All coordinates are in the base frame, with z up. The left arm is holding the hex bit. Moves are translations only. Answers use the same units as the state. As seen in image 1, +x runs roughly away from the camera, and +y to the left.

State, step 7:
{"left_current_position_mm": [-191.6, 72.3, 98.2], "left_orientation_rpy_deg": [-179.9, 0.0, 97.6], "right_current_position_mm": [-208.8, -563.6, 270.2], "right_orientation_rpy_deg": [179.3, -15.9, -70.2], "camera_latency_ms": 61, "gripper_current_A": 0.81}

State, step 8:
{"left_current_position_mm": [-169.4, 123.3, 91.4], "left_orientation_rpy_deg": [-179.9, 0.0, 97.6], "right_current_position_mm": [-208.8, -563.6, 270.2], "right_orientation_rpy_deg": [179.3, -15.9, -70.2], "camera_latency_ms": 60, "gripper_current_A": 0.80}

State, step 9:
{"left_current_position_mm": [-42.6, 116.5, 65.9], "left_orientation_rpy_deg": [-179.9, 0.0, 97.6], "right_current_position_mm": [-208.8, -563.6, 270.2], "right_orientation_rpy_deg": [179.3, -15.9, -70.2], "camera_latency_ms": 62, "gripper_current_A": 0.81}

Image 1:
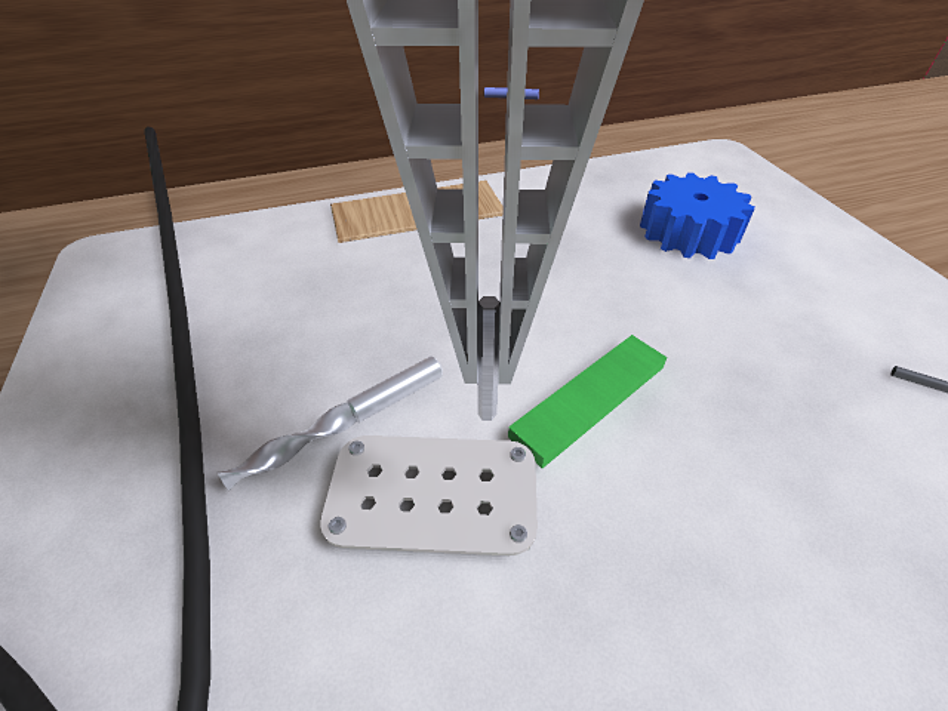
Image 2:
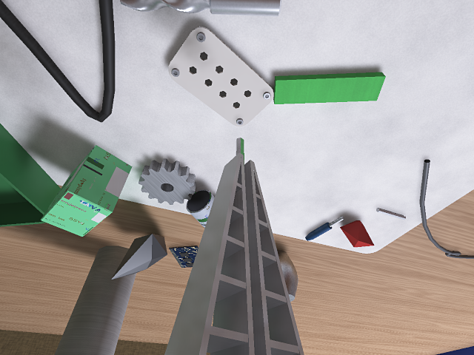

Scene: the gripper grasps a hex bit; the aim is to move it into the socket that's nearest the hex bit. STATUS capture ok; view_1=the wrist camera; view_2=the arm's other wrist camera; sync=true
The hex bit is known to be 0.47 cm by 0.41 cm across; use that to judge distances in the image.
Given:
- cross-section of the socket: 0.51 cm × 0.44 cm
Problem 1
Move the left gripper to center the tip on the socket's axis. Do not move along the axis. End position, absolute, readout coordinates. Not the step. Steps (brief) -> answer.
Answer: Now at [-42.6, 116.5, 65.9]
Move by [-3.1, -0.2, 0.0]
x: -42.6 - 3.1 = -45.7
y: 116.5 - 0.2 = 116.3
z: 65.9 + 0.0 = 65.9
So: [-45.7, 116.3, 65.9]

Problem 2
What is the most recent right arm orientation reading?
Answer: [179.3, -15.9, -70.2]
